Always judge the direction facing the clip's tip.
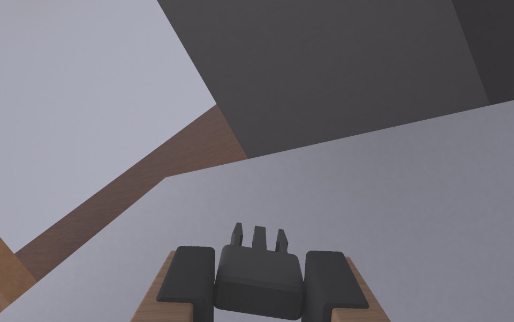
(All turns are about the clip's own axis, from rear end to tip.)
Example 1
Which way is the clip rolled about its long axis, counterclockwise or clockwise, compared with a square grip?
counterclockwise

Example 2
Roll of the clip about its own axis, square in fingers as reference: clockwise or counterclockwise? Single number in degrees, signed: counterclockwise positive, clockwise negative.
7
